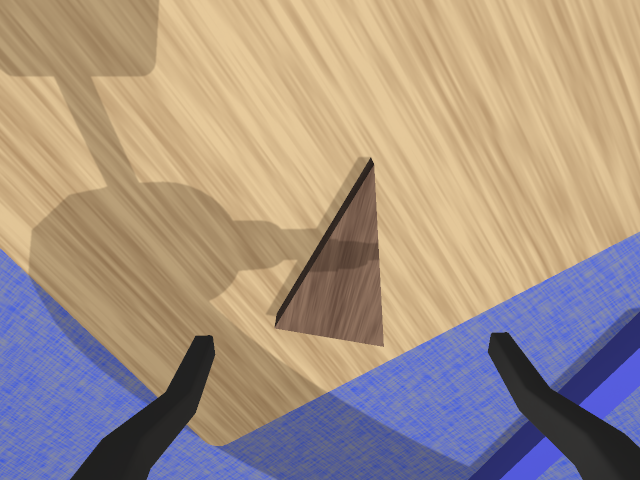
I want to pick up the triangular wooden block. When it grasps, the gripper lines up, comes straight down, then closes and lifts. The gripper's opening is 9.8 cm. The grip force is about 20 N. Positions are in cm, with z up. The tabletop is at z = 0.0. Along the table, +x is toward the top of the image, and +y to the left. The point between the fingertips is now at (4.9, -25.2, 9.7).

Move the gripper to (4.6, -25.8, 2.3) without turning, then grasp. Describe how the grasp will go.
A finger catches its edge, and pushes it aside.

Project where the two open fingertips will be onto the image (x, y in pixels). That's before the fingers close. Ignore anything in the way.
(257, 259) and (449, 257)

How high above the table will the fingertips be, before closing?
2.3 cm

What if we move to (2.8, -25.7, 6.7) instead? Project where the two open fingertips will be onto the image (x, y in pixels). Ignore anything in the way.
(244, 342) and (469, 340)

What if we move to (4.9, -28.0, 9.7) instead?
(294, 345) and (569, 343)

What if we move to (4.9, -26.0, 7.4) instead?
(245, 310) and (488, 308)

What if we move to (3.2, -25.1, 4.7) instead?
(238, 308) and (445, 306)
